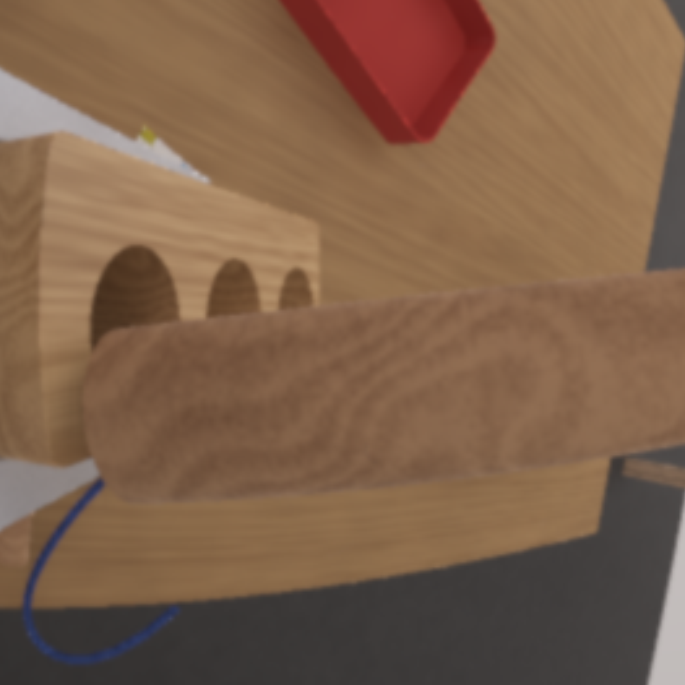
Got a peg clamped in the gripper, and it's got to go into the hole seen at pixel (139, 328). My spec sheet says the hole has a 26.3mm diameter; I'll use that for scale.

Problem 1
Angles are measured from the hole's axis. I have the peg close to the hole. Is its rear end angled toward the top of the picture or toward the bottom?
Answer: Top
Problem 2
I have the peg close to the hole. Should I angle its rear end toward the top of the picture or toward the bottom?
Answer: Bottom
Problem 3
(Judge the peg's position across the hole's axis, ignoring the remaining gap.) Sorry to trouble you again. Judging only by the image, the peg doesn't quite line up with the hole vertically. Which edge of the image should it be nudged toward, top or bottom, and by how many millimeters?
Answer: Top, 13 mm
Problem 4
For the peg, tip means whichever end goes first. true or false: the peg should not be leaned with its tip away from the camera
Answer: false
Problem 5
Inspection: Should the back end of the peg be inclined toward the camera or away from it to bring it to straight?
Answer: The back end should be inclined 6° toward the camera.
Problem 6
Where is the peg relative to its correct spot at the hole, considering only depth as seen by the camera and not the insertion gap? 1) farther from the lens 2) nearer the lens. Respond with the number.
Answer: 2
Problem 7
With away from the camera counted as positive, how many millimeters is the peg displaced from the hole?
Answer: -5 mm
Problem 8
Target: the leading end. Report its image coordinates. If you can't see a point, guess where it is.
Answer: (129, 416)
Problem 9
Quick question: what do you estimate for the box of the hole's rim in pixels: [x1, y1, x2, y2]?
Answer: [89, 244, 180, 412]
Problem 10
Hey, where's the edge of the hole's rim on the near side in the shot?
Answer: (89, 320)
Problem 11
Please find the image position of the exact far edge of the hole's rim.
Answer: (180, 335)
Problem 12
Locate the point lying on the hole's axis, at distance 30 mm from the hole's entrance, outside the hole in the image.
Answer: (300, 331)
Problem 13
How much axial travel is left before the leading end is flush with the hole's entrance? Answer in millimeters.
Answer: 2 mm
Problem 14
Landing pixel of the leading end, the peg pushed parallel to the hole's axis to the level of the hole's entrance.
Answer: (119, 415)
